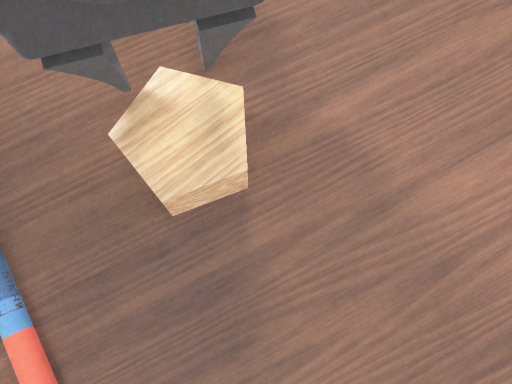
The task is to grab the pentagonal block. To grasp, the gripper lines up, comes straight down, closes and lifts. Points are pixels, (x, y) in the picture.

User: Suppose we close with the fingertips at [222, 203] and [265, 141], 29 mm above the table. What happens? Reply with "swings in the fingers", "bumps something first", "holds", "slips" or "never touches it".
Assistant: slips
